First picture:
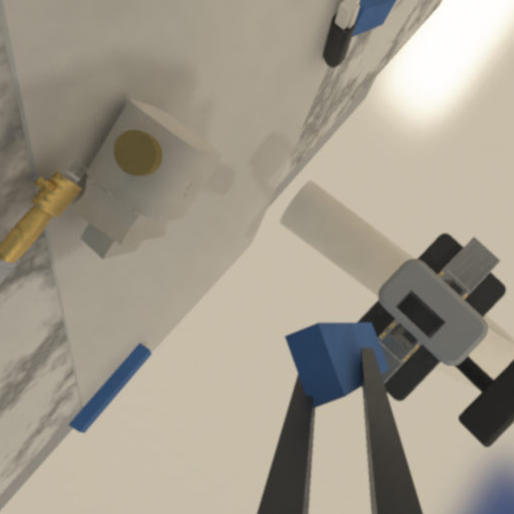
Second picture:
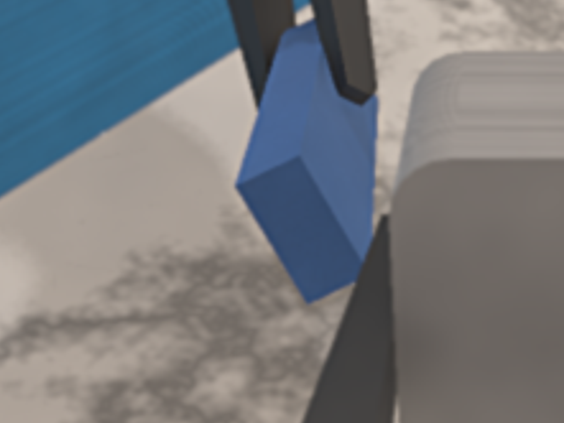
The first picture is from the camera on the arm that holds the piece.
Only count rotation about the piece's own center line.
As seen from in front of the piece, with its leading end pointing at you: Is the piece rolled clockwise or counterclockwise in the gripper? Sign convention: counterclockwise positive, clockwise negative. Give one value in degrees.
-21

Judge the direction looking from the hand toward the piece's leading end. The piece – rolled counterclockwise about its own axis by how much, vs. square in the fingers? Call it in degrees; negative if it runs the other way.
21
